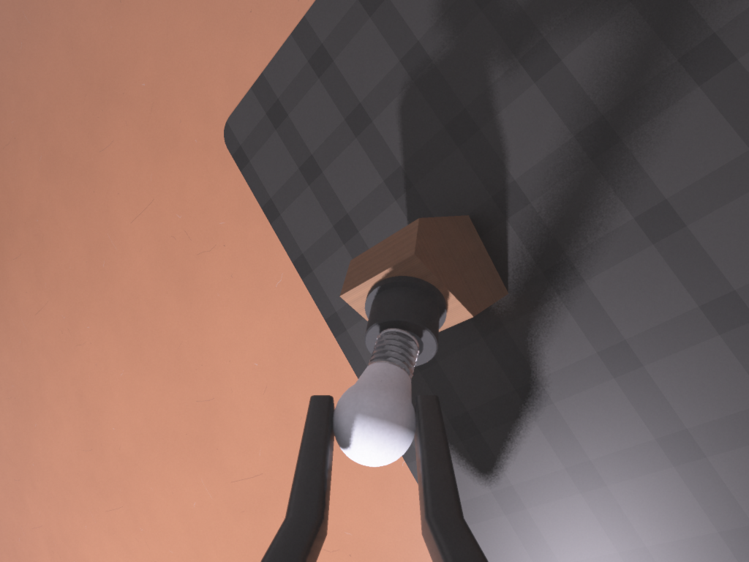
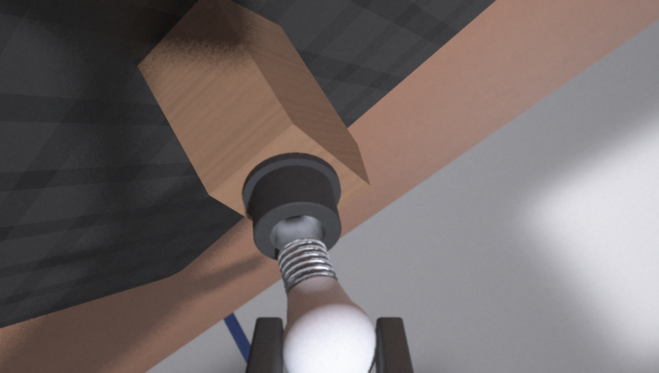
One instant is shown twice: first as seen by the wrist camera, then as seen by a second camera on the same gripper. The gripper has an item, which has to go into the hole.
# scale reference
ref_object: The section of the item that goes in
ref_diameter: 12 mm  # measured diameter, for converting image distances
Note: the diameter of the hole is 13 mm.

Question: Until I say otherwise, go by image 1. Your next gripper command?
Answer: Tilt the item's rear end 7° to the right, pivoting on its leading end. Shift the item 1 mm to the right and 4 mm further from the camera. Then push it straight in.
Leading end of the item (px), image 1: [398, 342]
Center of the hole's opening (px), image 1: [400, 345]
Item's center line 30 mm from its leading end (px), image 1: [367, 443]
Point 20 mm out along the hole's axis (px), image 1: [391, 407]
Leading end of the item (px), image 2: [301, 253]
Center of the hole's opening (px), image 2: [298, 235]
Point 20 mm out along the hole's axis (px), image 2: [308, 307]
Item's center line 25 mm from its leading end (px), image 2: [330, 346]
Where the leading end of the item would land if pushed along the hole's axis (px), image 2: [300, 245]
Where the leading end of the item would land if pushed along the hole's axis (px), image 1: [399, 336]

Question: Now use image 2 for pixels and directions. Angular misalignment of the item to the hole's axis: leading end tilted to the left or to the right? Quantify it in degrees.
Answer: Left, 7°
